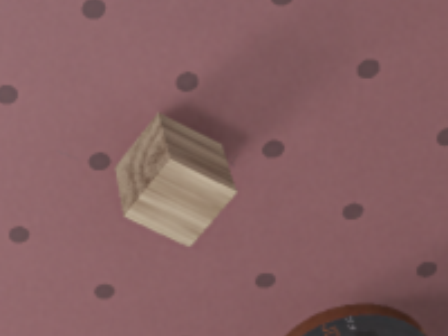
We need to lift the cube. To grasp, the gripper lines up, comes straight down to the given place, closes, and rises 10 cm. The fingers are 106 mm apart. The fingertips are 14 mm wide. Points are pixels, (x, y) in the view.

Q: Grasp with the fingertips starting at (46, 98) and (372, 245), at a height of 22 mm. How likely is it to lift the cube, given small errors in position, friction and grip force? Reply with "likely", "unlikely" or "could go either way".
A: could go either way
